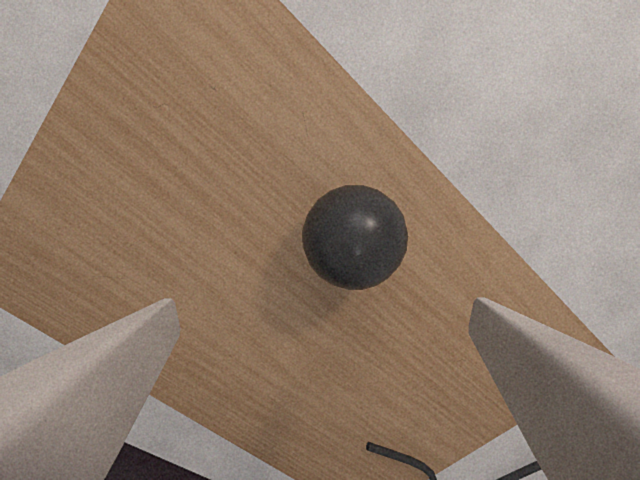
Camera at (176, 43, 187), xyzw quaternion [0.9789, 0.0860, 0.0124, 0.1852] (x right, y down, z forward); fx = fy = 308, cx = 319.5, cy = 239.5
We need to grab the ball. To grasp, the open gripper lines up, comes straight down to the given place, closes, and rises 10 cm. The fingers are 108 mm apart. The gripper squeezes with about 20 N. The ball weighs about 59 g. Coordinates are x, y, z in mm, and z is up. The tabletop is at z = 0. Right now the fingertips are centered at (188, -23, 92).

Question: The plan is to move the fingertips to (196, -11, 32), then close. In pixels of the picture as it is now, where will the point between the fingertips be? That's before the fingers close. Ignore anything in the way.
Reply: (342, 231)

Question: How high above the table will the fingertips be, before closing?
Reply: 32 mm

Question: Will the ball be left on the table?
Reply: No
